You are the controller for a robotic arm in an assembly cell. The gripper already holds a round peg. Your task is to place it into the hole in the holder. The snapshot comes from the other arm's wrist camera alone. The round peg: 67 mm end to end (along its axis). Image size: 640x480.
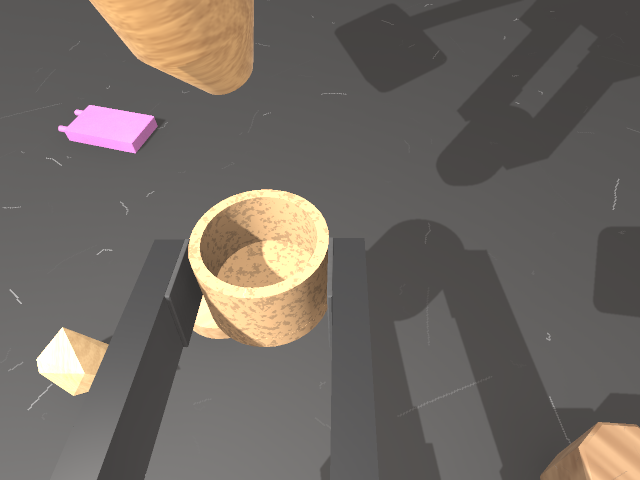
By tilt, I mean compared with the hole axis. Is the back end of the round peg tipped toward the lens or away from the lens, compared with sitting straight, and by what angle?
Toward the lens, 10°
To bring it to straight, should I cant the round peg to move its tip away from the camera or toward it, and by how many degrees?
Tip toward the camera, 10°
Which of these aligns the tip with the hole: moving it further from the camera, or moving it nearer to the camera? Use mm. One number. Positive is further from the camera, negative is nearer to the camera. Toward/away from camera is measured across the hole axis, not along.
-18.7
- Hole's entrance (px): (258, 238)
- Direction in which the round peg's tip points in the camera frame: [0.28, 0.41, 0.87]
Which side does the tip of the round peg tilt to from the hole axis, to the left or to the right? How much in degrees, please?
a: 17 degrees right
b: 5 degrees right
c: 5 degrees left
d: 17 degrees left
a
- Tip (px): (227, 72)
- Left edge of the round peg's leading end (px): (201, 83)
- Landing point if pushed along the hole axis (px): (252, 192)
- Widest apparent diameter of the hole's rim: 118 px
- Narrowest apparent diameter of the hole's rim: 89 px
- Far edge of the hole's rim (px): (250, 198)
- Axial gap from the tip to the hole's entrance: 40.4 mm
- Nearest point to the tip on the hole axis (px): (232, 118)
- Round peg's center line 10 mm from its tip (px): (206, 40)
